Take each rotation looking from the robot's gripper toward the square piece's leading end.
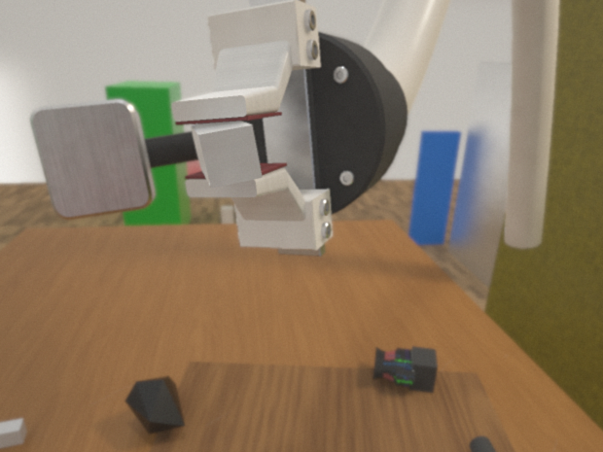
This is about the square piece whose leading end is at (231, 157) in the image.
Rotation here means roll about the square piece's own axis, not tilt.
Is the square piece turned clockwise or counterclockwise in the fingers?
clockwise
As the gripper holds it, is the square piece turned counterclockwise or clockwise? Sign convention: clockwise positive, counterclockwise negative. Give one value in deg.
4
